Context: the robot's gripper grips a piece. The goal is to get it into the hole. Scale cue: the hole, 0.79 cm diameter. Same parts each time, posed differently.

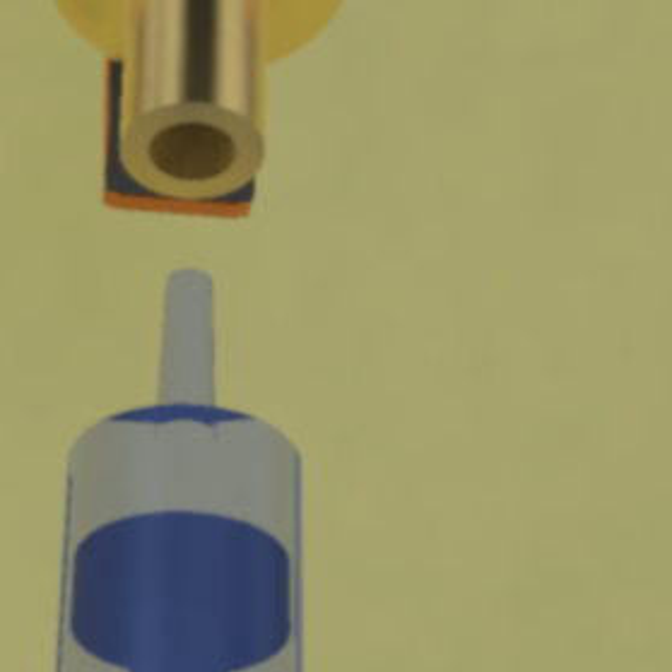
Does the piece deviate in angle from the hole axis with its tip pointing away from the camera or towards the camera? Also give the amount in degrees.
0°

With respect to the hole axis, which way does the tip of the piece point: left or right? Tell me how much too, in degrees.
0°

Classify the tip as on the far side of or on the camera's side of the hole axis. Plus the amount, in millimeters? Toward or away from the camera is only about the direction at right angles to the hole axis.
4.6 mm to the far side
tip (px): [189, 282]

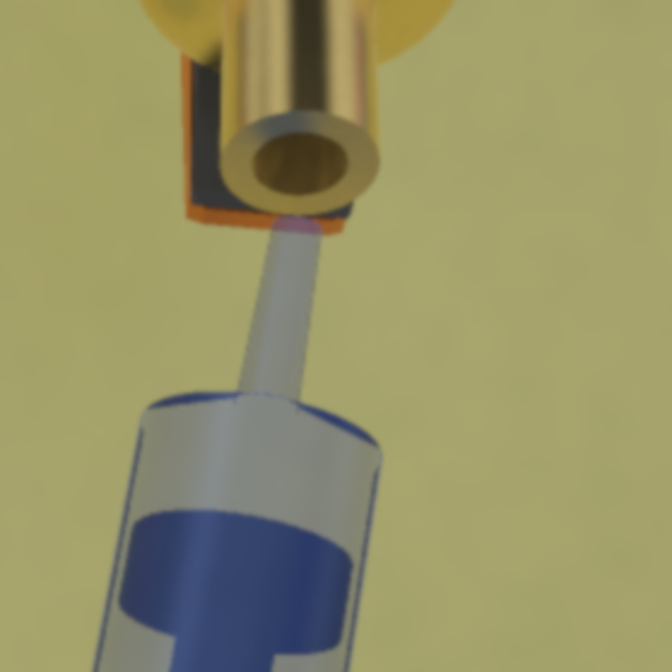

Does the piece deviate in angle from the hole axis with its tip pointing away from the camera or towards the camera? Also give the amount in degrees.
11° towards

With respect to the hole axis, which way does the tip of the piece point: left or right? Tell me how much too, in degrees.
9° right

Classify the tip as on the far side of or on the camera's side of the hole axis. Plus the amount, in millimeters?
4.4 mm to the far side
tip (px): [297, 227]

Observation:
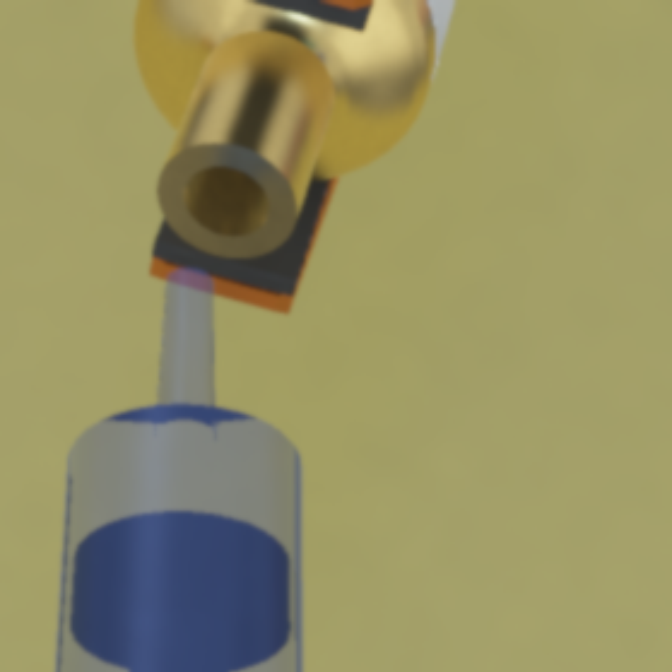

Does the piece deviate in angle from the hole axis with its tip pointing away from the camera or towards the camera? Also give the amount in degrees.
8° towards

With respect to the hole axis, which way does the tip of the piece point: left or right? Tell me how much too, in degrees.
15° left

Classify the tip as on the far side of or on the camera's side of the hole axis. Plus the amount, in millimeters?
2.9 mm to the far side
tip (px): [189, 282]

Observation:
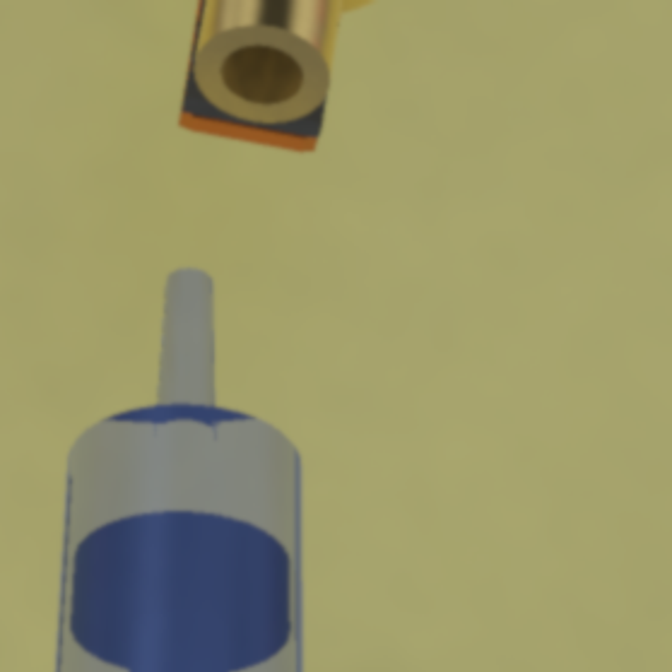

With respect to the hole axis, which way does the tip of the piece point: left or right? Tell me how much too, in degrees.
7° left
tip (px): [189, 282]

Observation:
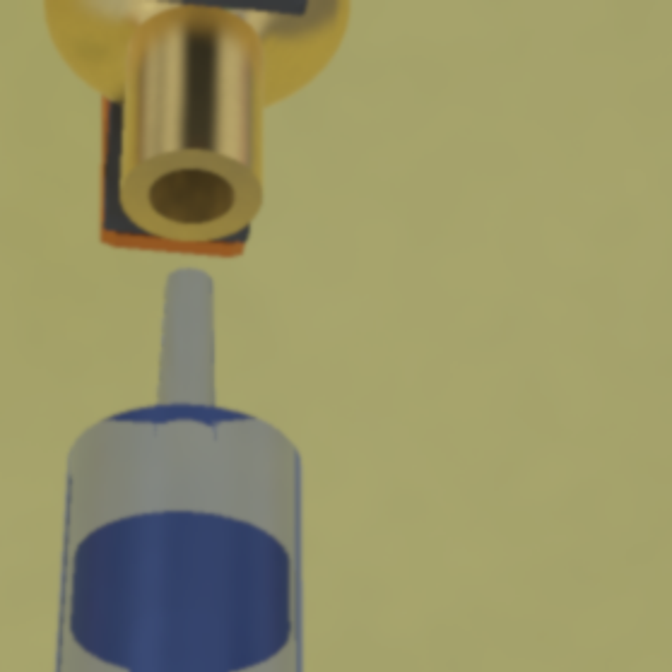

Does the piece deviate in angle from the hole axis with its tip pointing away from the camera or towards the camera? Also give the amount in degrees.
0°

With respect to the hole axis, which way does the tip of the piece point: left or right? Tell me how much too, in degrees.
0°

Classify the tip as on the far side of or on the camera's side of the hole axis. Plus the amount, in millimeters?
0.0 mm
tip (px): [189, 282]

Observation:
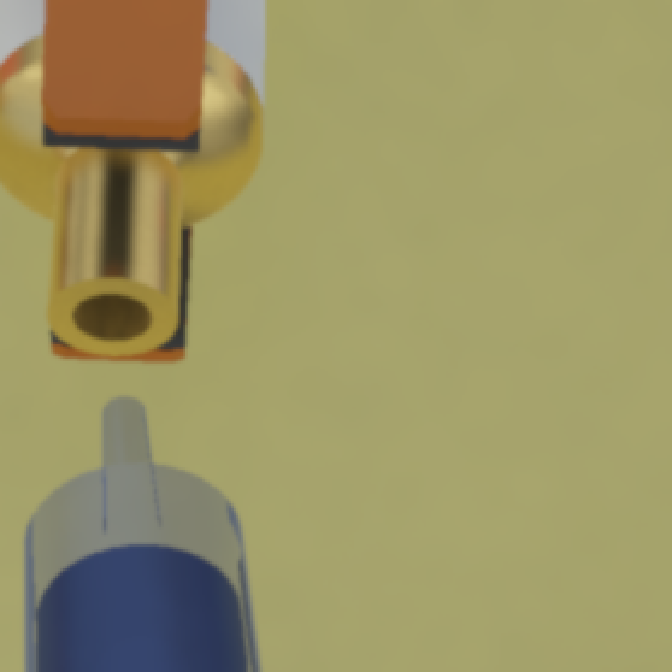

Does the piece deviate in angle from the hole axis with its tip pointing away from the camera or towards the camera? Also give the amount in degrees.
18° away

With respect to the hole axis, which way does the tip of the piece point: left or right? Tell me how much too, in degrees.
4° left

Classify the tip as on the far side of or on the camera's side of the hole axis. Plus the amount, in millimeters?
0.8 mm to the far side
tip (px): [123, 413]

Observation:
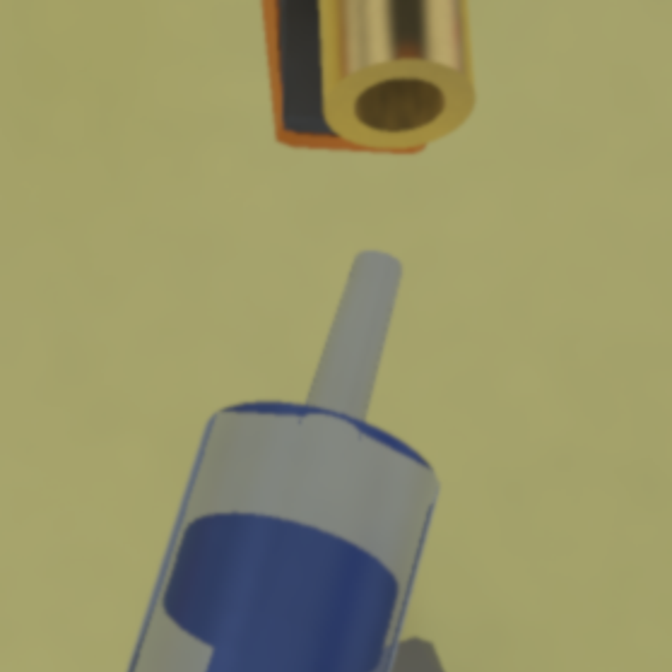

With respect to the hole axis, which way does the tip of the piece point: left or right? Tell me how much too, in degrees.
17° right

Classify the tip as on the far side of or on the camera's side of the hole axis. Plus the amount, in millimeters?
1.7 mm to the far side
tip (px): [378, 264]

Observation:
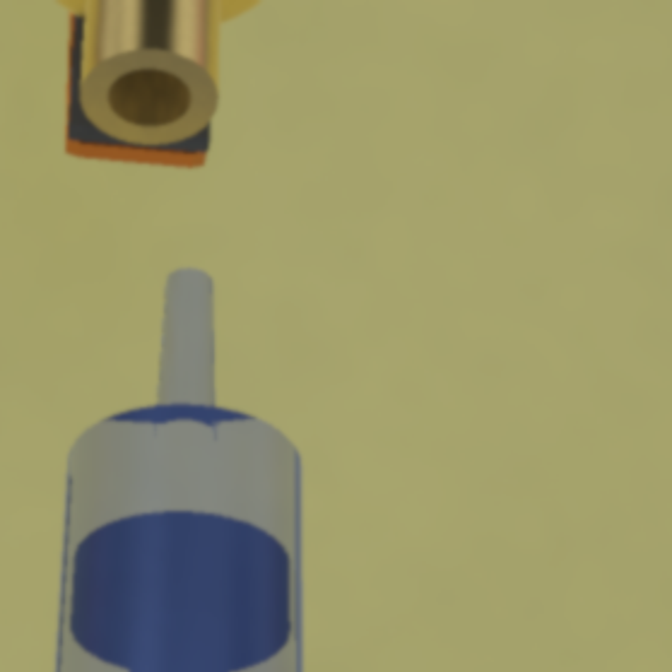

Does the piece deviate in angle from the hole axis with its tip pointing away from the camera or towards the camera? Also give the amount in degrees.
0°

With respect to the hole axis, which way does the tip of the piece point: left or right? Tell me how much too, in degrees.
0°

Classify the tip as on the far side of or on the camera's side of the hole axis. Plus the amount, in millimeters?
0.1 mm to the far side
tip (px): [189, 282]
